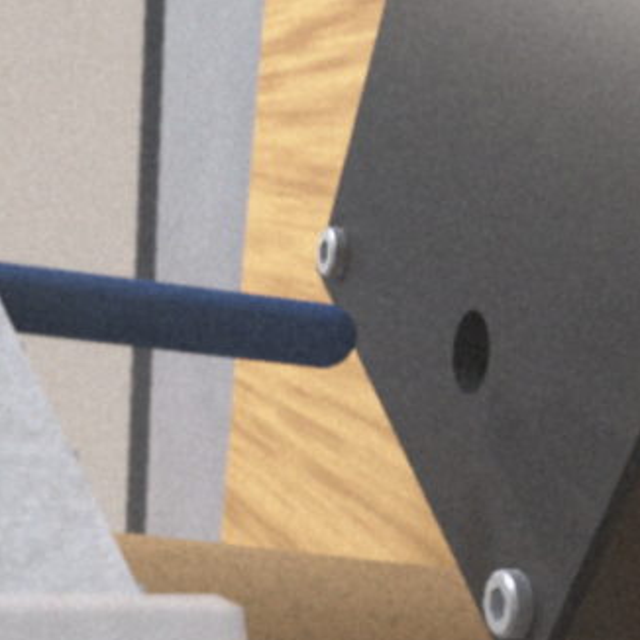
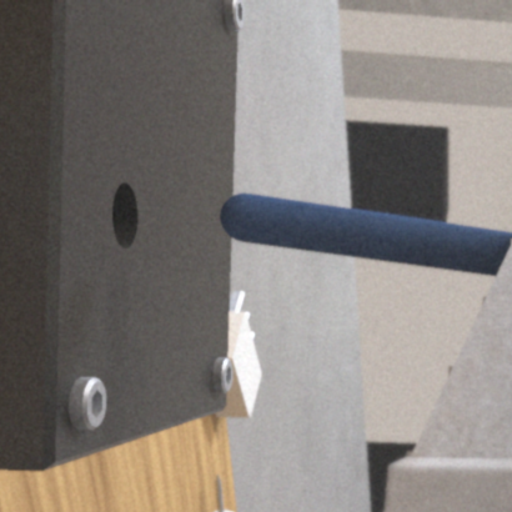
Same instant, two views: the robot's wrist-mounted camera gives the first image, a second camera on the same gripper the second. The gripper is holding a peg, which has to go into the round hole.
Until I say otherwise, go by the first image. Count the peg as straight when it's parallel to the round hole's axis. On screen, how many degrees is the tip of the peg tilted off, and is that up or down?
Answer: 5°, down

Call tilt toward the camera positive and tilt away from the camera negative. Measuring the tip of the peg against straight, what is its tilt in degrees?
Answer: -8°

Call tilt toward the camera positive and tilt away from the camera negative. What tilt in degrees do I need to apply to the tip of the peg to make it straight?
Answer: +8°

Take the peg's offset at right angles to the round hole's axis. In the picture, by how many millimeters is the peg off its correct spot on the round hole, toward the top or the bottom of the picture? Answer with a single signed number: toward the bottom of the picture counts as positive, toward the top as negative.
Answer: -0.7 mm

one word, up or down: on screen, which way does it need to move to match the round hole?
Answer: down

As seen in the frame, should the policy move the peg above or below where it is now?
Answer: Below
